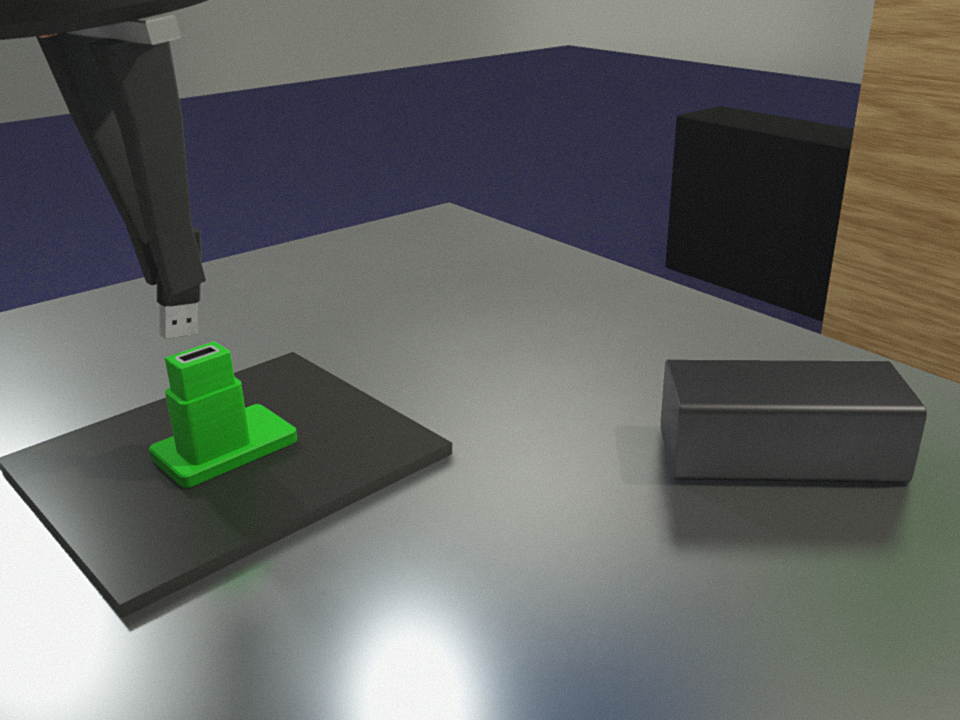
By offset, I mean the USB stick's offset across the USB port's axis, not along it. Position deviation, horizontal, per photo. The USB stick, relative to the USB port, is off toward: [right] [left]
Left
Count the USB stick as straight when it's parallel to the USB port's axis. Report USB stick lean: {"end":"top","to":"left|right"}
{"end":"top","to":"right"}
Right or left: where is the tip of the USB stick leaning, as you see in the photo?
left
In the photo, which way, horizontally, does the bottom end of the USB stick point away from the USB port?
Left
